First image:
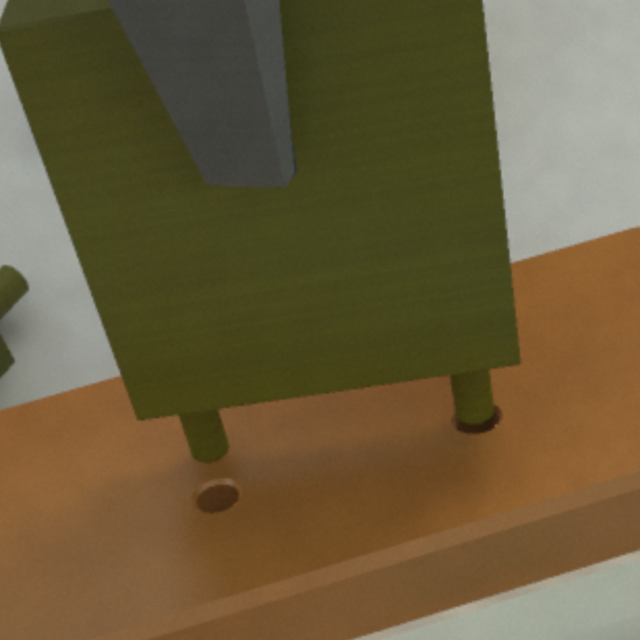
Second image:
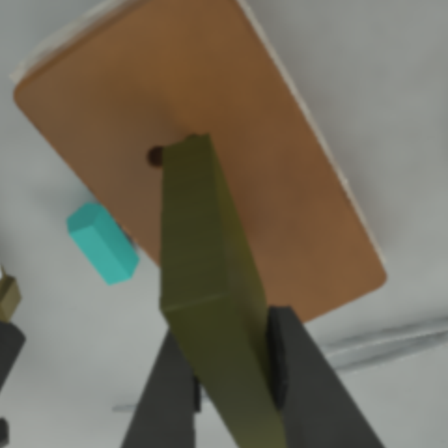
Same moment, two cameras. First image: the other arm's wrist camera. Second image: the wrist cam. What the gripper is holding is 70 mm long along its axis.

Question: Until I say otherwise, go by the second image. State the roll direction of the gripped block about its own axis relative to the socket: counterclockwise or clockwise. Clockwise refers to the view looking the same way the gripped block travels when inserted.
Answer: clockwise

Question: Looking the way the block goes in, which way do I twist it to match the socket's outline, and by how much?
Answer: Counterclockwise, 14°

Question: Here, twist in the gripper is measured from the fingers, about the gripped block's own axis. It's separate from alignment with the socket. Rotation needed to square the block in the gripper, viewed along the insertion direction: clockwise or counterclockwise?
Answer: Clockwise

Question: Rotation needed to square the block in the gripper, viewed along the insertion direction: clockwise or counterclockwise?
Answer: Clockwise

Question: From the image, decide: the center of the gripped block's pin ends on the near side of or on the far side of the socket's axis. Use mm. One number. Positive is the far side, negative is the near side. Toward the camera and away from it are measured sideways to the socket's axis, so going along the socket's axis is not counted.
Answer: -2.0

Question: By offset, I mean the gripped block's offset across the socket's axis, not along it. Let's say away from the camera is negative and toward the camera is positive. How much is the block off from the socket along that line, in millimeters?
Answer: +2.0 mm

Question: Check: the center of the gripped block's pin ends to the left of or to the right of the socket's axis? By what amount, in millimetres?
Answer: right, 5.3 mm

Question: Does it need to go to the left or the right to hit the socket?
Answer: left
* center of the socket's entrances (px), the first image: [348, 456]
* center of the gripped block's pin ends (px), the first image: [342, 433]
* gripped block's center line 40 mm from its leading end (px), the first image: [288, 198]
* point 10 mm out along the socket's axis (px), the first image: [335, 403]
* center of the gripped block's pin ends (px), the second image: [216, 201]
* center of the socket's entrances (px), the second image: [199, 208]
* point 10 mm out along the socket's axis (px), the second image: [200, 228]
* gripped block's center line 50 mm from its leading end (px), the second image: [231, 324]
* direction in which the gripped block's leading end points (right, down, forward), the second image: [-0.05, -0.59, 0.81]
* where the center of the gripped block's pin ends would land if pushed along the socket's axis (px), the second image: [216, 201]
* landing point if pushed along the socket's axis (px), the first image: [342, 434]
